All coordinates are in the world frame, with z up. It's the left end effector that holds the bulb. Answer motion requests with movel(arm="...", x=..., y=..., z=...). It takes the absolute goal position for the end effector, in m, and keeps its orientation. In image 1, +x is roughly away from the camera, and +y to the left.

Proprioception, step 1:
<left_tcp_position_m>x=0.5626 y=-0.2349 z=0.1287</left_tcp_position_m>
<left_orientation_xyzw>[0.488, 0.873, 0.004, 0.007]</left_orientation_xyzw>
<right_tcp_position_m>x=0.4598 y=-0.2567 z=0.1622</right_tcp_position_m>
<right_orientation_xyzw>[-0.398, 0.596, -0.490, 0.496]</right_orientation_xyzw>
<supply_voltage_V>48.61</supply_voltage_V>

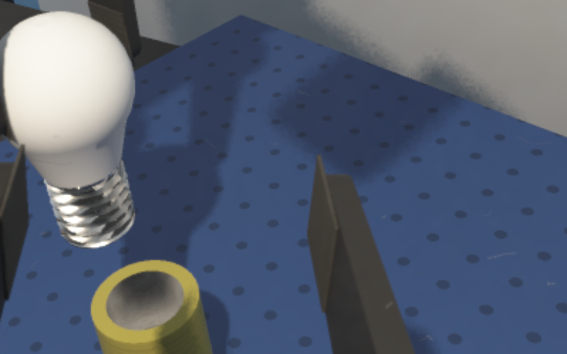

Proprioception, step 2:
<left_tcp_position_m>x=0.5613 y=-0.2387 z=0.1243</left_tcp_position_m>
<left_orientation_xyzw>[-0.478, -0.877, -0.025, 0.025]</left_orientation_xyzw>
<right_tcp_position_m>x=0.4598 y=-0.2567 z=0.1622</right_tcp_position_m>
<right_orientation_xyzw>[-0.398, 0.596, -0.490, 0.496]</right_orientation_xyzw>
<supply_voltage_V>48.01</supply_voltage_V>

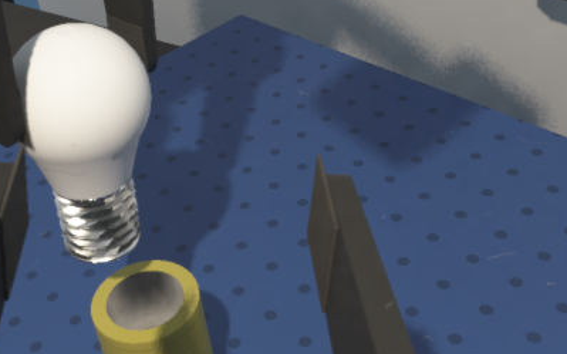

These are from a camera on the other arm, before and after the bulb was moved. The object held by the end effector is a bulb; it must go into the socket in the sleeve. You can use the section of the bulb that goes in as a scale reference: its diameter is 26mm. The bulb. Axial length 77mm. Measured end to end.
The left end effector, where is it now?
x=0.5613 y=-0.2387 z=0.1243
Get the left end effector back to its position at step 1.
movel(arm="left", x=0.5626, y=-0.2349, z=0.1287)
